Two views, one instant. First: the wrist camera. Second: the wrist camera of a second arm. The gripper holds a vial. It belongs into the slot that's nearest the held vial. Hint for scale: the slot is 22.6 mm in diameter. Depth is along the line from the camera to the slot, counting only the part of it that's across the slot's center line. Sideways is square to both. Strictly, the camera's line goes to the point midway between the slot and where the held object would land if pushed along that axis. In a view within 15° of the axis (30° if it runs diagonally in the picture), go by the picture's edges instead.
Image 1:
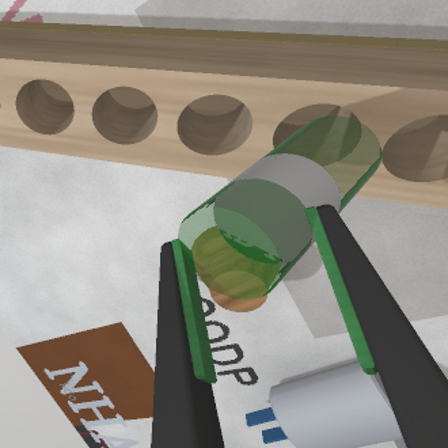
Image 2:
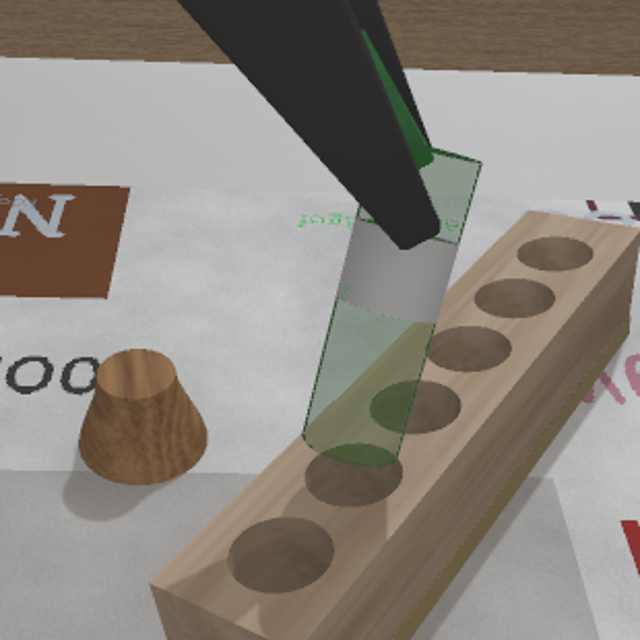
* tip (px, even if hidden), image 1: (335, 151)
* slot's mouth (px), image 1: (315, 137)
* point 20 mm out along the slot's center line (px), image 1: (326, 174)
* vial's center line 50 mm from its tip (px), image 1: (254, 226)
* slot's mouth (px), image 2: (353, 473)
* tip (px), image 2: (348, 450)
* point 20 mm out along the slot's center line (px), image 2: (346, 402)
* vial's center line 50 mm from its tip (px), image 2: (410, 218)
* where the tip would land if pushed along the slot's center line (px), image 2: (351, 483)
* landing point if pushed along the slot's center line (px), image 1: (329, 134)
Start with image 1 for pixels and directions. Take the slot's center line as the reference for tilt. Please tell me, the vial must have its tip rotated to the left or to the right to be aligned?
To the left.
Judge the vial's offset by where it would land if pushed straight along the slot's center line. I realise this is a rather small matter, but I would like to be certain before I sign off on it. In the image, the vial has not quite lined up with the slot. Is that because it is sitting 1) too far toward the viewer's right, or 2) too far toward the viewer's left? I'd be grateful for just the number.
1
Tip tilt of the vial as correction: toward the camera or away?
As correction, the tip should be tilted 19° toward the camera.
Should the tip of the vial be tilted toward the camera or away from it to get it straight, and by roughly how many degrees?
Toward the camera, 19°
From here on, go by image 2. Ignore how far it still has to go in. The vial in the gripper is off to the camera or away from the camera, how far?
To the camera, 3 mm.
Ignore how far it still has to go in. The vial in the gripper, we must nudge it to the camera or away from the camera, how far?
Away from the camera, 3 mm.
